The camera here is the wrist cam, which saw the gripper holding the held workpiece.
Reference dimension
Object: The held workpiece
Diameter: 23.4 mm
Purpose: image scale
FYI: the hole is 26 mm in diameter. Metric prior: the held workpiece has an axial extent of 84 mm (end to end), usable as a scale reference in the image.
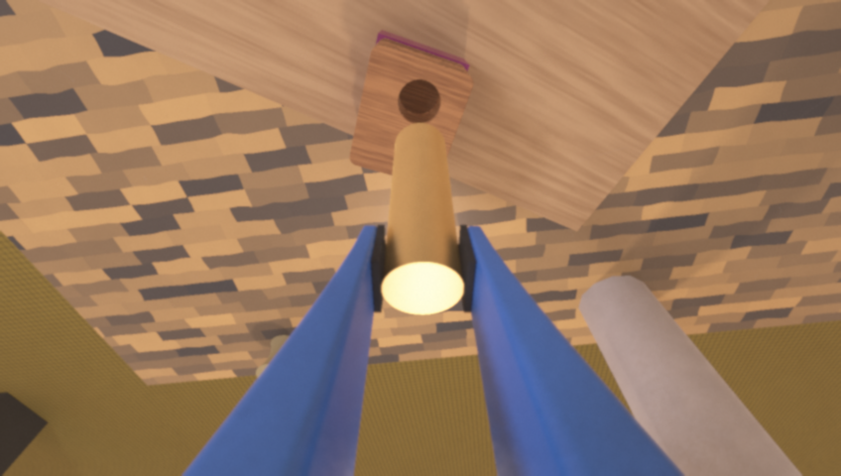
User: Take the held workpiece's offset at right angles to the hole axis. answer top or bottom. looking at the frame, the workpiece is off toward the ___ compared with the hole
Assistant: bottom
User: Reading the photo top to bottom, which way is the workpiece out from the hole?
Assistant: Toward the bottom
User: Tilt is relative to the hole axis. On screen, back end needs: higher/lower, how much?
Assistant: Higher, 9°
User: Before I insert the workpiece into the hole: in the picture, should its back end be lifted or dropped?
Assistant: Lifted
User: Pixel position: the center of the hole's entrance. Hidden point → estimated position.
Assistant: (419, 102)
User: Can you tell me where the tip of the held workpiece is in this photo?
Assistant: (420, 147)
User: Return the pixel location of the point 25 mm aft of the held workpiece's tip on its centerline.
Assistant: (420, 176)
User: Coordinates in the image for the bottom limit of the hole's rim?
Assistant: (419, 124)
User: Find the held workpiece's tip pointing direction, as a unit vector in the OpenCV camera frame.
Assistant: [-0.01, -0.68, 0.73]
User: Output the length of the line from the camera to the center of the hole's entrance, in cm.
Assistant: 22.5 cm
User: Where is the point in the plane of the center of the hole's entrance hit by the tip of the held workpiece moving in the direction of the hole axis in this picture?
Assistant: (418, 112)
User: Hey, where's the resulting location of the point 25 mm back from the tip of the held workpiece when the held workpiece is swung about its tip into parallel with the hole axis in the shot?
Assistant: (420, 168)
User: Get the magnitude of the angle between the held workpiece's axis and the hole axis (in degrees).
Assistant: 9°
